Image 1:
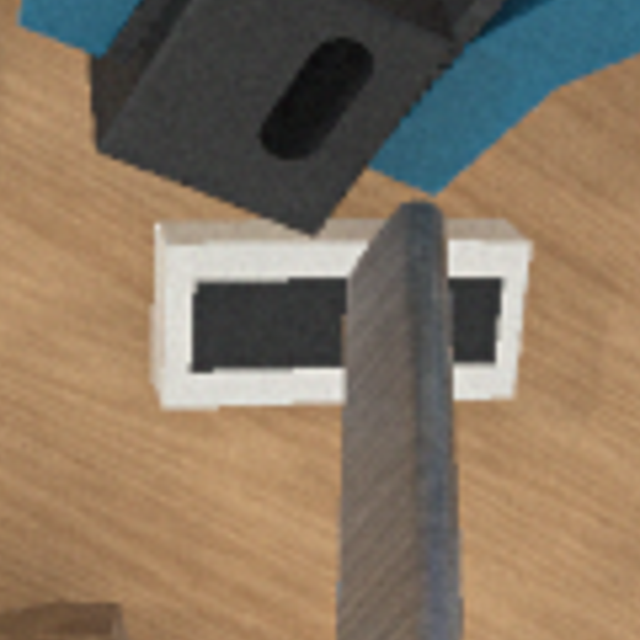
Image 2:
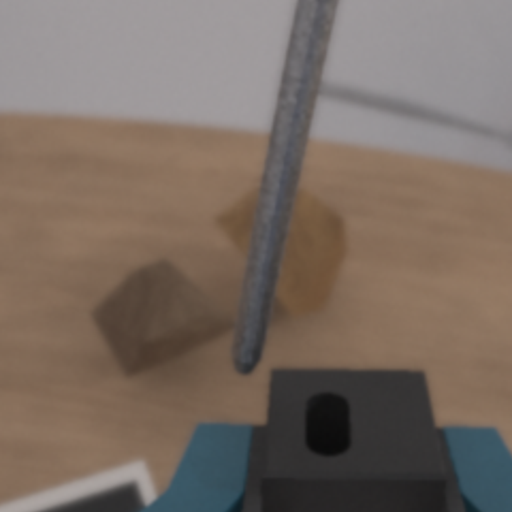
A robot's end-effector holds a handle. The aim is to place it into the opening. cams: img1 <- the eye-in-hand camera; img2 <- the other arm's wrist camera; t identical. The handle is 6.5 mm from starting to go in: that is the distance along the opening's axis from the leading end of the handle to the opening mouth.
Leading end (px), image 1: (395, 232)
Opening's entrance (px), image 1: (316, 100)
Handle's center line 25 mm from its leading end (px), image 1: (396, 374)
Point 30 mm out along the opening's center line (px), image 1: (360, 288)
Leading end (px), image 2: (245, 359)
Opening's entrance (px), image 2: (327, 422)
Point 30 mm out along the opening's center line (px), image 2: (333, 232)
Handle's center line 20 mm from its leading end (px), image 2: (268, 239)
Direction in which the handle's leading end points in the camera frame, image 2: [-0.19, 0.75, 0.63]
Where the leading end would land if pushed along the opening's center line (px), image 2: (246, 395)
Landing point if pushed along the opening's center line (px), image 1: (385, 194)
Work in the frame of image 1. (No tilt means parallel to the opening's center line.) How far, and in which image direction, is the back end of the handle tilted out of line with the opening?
7° to the left
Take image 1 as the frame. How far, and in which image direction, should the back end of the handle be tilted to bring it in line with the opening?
7° to the right
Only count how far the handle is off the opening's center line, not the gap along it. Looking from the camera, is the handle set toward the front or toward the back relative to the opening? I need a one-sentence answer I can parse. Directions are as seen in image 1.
It is set toward the back.
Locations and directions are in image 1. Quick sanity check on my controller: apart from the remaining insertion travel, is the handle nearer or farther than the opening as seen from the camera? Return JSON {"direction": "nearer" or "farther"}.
{"direction": "farther"}
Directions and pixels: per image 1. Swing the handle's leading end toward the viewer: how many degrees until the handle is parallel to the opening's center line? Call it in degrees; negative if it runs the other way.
8
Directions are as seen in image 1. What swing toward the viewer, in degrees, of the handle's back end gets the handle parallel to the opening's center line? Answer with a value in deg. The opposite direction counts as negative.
-8
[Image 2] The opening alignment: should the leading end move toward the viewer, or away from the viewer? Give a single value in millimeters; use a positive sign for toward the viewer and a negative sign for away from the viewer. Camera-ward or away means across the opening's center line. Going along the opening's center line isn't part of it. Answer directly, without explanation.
7.1
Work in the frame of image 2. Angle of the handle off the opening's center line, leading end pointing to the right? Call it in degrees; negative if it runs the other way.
-11
